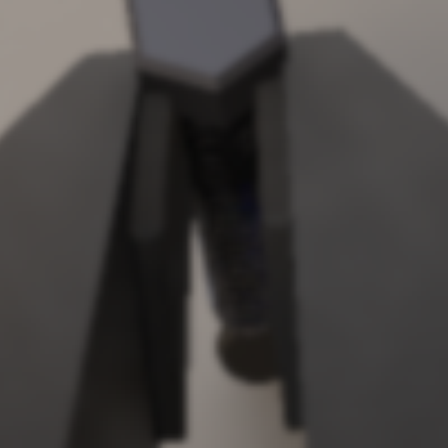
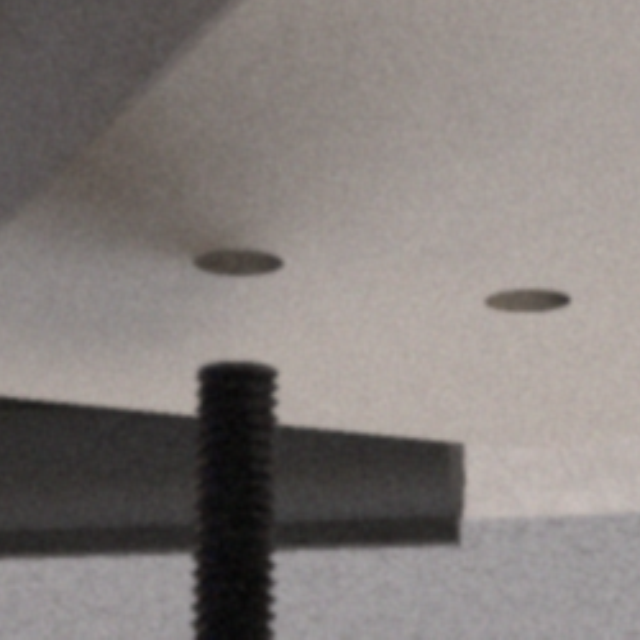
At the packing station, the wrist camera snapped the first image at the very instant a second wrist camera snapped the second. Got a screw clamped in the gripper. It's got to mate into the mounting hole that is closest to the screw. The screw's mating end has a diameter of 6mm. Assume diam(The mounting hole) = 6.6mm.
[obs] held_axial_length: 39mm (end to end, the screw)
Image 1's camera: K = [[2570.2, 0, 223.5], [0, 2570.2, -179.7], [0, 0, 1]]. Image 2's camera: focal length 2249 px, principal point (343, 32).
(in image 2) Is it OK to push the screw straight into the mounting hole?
Yes. It's lined up and straight, so push it straight in.
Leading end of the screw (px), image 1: (250, 299)
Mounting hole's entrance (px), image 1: (258, 344)
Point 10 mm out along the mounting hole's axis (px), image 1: (248, 284)
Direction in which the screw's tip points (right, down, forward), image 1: [0.08, 0.60, 0.79]
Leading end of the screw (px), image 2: (237, 370)
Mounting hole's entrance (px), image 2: (238, 263)
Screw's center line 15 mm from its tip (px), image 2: (233, 587)
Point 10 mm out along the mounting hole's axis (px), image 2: (235, 400)
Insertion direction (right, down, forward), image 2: [0.00, -0.92, 0.38]
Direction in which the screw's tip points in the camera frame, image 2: [0.00, -0.92, 0.38]
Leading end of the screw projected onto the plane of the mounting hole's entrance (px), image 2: (239, 262)
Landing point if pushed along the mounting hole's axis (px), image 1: (257, 347)
